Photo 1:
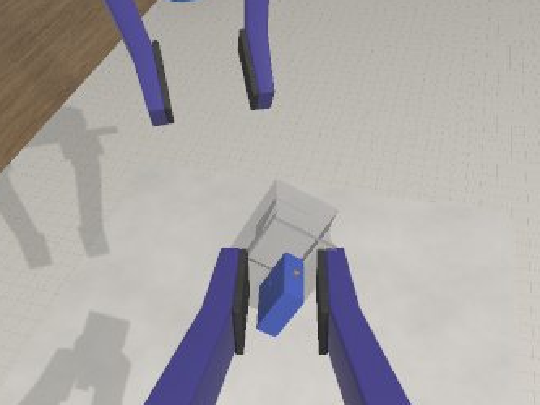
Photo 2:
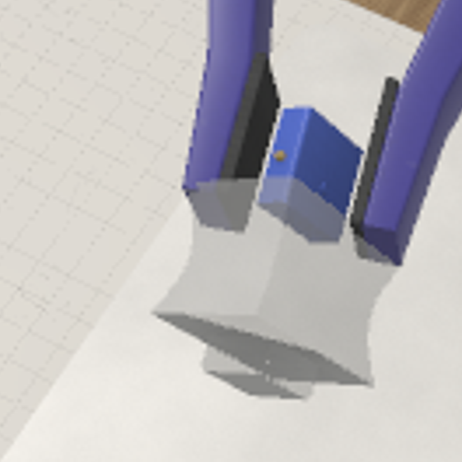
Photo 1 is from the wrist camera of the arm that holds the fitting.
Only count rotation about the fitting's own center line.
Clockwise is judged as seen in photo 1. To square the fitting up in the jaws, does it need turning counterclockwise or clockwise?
counterclockwise
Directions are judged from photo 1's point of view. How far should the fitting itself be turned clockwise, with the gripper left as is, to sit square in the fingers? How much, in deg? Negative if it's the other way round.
-31
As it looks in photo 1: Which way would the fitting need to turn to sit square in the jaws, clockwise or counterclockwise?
counterclockwise
